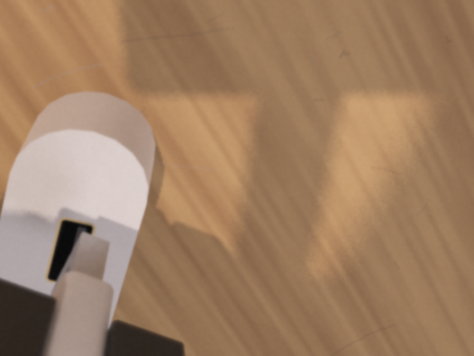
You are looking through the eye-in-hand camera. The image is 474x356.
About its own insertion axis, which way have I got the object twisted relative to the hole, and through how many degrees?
Clockwise, through 11 degrees.
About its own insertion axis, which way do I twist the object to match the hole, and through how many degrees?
Counterclockwise, through 11 degrees.
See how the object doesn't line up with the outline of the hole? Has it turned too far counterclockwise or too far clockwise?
clockwise
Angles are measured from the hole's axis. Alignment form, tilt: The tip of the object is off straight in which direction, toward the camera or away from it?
The tip is off straight by 3° away from the camera.
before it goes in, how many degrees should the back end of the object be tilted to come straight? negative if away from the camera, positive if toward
-3°
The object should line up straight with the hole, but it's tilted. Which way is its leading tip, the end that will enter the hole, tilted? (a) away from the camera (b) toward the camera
a
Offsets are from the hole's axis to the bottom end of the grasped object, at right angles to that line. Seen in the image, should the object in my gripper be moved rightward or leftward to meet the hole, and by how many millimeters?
Leftward, 2.2 mm
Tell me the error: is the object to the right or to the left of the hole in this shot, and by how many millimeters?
To the right, 2.2 millimeters
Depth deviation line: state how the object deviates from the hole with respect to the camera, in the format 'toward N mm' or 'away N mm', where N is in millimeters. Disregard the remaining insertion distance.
toward 5.1 mm
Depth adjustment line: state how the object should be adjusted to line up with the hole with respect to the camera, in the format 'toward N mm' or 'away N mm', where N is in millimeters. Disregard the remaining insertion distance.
away 5.1 mm
